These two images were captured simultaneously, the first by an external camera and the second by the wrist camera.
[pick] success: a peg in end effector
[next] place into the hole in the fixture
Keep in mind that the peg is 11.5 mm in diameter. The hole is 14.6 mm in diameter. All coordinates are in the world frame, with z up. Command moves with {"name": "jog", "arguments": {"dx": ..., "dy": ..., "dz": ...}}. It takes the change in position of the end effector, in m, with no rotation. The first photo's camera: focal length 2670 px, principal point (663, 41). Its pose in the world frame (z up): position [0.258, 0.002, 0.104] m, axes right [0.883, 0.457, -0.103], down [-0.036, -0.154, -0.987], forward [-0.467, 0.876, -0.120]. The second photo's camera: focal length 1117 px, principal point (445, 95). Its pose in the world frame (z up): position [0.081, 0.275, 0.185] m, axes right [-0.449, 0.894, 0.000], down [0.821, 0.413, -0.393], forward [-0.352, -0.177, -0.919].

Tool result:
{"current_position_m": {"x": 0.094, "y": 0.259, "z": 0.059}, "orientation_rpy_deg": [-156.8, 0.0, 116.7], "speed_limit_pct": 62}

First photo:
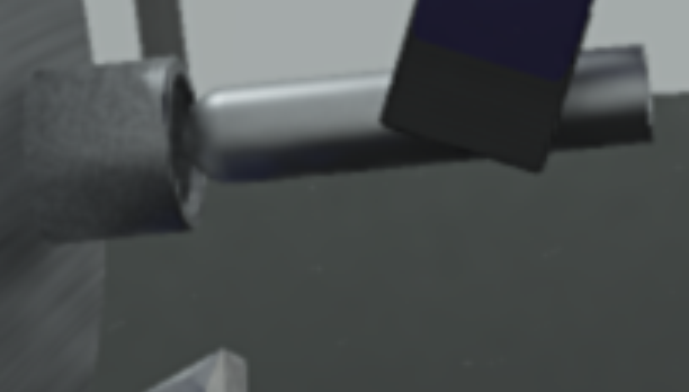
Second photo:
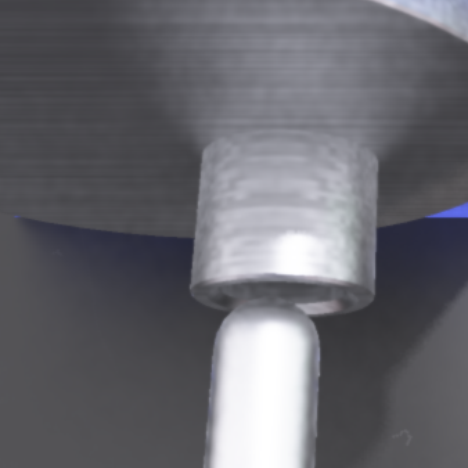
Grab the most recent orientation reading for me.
[-156.8, 0.0, 116.7]
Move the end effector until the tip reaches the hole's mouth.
{"name": "jog", "arguments": {"dx": -0.001, "dy": 0.001, "dz": -0.001}}
